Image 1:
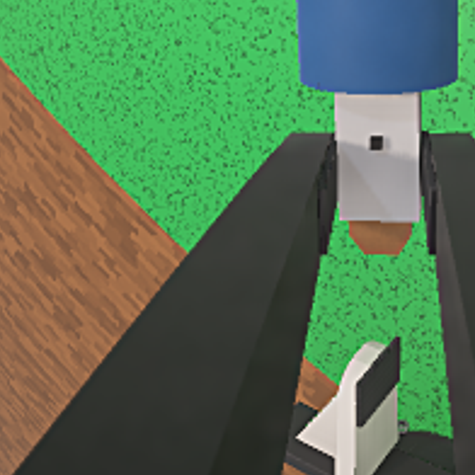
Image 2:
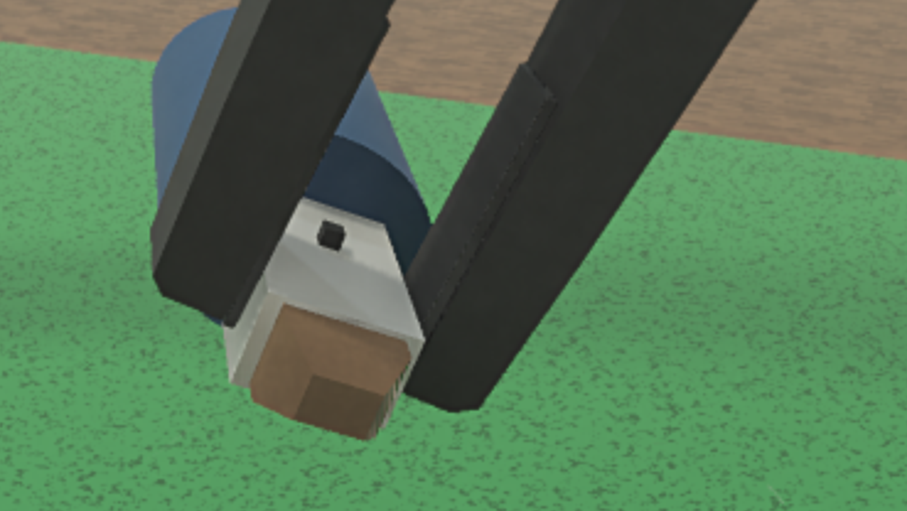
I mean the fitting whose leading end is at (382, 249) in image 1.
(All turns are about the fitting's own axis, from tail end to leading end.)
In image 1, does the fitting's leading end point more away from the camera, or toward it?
away

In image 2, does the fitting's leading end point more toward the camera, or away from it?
toward

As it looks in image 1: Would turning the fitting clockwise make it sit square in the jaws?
no

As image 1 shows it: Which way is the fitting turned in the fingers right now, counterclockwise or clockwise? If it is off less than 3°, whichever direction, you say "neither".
clockwise

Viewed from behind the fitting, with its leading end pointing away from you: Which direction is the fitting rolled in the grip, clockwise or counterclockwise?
clockwise
